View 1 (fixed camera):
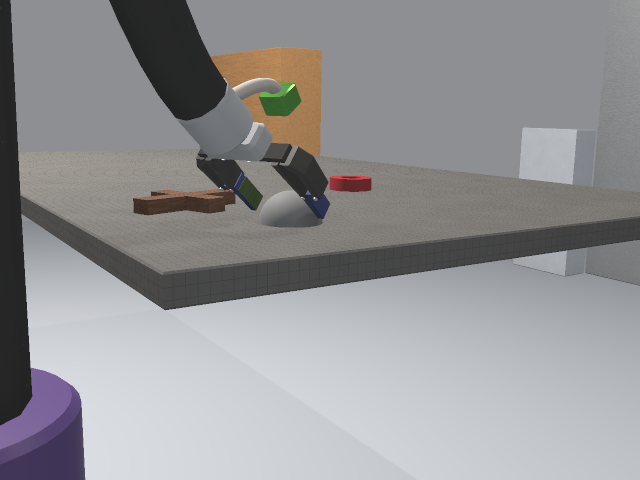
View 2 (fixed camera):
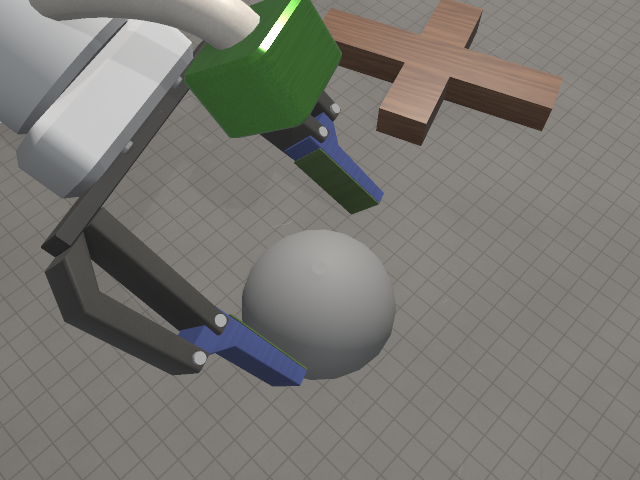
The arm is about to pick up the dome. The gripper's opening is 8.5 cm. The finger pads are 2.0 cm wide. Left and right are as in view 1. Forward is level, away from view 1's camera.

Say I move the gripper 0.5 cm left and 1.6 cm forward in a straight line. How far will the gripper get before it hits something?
About 0.6 cm
